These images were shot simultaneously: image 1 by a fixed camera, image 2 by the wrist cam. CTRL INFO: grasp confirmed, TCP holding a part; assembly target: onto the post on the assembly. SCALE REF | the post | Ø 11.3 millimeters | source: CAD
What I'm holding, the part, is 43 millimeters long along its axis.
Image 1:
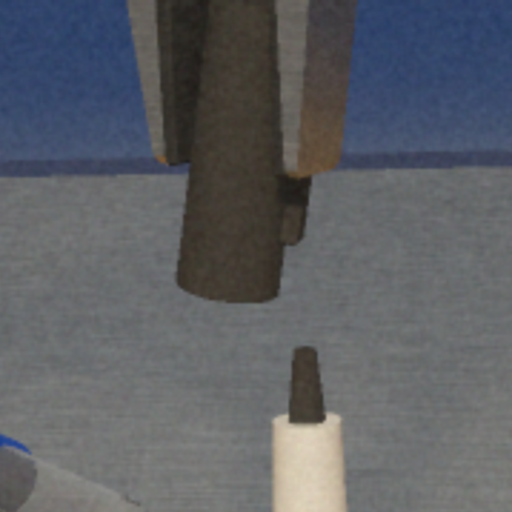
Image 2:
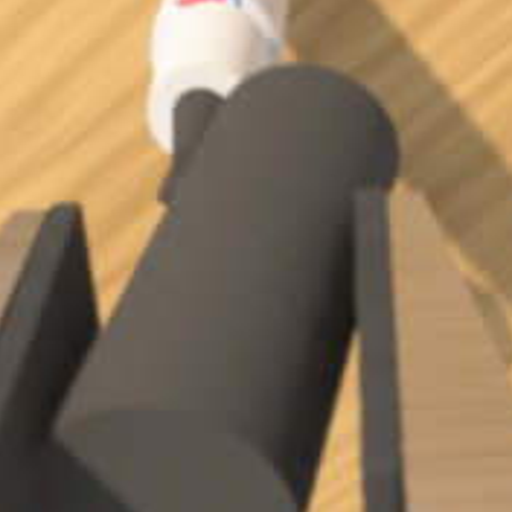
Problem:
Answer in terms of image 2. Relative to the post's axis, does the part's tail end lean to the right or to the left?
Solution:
Left

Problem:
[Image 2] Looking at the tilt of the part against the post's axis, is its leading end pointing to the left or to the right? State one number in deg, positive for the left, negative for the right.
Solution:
-8

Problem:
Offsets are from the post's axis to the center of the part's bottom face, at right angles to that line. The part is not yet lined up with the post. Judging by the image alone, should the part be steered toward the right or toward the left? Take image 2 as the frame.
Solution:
Toward the left

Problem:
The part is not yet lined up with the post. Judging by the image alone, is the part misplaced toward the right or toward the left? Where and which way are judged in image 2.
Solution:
Toward the right

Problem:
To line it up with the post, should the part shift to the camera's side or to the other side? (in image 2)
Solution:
the other side

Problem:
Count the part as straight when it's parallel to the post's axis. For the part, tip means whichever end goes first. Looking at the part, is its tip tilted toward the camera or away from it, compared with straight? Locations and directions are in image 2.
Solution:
toward

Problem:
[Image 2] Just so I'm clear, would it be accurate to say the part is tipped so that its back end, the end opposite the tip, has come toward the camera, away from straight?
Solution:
No

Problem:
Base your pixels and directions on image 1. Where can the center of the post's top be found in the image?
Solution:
(304, 349)

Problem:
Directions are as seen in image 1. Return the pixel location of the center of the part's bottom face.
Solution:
(227, 288)

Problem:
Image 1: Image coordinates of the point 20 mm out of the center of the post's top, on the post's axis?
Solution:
(300, 214)

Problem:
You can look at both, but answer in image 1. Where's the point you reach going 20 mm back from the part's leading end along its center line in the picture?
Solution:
(244, 155)

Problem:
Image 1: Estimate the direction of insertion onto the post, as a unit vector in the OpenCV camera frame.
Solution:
[0.04, 0.94, 0.34]

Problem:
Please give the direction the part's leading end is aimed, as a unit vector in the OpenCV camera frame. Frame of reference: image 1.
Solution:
[-0.12, 0.91, 0.39]

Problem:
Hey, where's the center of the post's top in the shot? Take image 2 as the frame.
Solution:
(190, 163)

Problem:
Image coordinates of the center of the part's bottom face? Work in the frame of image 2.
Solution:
(306, 149)

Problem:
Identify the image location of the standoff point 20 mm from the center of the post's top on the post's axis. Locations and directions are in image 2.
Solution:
(165, 275)

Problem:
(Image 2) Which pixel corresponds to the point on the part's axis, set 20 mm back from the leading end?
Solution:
(252, 286)

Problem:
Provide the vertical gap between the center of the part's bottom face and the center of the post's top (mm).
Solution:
8.8

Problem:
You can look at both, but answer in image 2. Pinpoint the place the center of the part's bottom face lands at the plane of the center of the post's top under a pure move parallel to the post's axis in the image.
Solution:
(308, 107)

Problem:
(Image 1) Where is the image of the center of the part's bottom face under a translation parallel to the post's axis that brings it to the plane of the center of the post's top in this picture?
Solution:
(229, 347)
